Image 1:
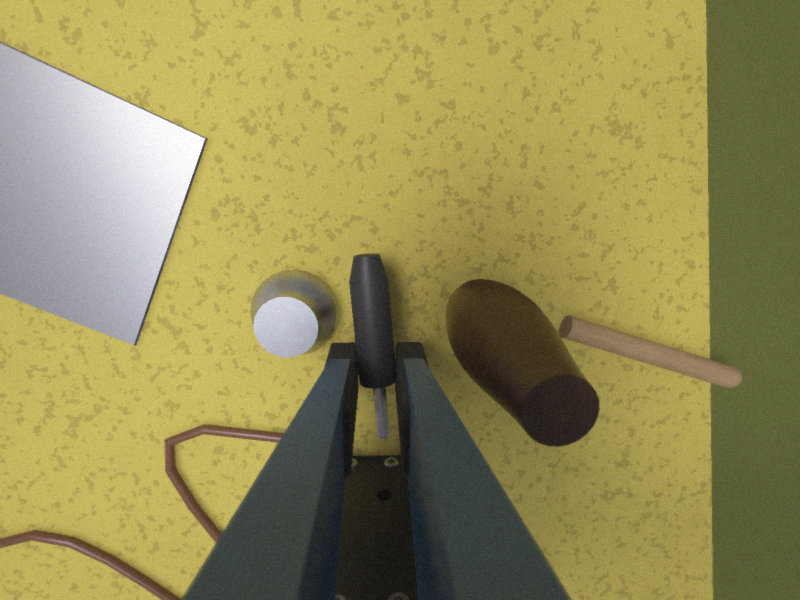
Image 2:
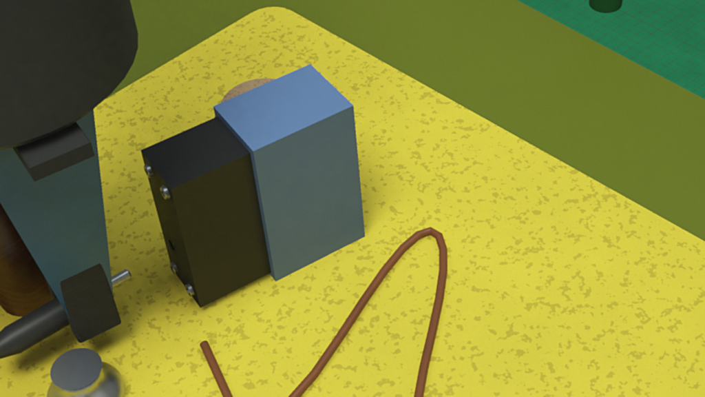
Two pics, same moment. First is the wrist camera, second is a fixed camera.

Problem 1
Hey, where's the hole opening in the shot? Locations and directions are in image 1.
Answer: [384, 495]

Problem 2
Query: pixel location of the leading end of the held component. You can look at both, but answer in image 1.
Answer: [383, 436]

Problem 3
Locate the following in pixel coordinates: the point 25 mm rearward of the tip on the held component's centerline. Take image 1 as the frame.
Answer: [376, 357]

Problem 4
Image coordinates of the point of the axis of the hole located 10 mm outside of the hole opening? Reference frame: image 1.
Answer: [384, 466]

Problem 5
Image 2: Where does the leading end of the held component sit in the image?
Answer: [129, 272]

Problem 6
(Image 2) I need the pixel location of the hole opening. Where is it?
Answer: [171, 245]

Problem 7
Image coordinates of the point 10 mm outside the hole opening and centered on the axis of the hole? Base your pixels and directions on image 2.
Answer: [147, 256]

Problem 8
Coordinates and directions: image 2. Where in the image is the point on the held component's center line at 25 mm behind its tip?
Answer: [69, 307]

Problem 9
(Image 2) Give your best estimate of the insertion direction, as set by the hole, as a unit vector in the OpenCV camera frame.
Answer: [0.84, -0.41, 0.34]

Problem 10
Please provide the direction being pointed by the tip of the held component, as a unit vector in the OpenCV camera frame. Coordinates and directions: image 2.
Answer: [0.79, -0.48, 0.38]

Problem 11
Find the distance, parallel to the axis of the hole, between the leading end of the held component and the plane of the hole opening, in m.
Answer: 0.0182 m

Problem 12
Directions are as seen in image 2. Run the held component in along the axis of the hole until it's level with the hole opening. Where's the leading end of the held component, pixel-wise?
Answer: [173, 251]

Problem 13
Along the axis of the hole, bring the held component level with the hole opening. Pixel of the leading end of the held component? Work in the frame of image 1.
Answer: [383, 488]

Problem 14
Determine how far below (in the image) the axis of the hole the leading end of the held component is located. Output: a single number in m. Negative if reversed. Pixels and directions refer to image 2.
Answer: 0.0025

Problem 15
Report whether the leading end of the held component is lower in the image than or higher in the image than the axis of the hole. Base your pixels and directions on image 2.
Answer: Lower

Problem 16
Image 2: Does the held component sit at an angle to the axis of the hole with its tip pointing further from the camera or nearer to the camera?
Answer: Further

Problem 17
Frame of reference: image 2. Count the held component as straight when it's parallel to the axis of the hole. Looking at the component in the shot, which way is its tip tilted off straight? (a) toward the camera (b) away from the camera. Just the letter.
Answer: b

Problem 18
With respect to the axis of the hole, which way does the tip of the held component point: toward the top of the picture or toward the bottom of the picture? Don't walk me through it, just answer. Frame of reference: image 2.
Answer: Up

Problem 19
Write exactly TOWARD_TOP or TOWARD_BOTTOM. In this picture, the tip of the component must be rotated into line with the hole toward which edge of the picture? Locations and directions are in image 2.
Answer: TOWARD_BOTTOM

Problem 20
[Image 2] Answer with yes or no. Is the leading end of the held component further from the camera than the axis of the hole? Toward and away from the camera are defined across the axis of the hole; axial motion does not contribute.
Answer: Yes

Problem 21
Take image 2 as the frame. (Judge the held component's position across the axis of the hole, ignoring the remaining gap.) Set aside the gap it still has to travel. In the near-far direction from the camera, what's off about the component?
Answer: It's too far from the camera.

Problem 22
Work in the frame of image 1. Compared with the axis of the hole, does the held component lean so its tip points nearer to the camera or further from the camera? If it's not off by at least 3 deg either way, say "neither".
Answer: neither

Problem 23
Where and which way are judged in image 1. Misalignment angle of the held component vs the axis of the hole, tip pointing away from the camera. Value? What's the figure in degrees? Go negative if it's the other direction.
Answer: -1.1

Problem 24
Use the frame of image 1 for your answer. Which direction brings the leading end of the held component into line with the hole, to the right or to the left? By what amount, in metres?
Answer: 0.0003 m right
